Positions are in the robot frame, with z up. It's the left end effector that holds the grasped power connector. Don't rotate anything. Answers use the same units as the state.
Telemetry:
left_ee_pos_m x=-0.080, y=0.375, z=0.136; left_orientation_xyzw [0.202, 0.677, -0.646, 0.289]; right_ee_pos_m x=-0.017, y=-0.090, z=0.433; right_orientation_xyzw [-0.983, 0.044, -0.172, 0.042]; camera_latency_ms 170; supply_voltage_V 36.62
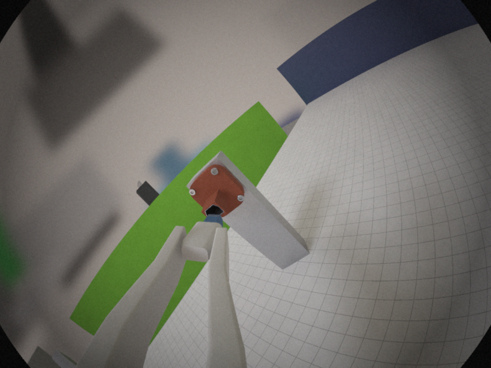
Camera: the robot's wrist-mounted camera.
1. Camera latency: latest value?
170 ms
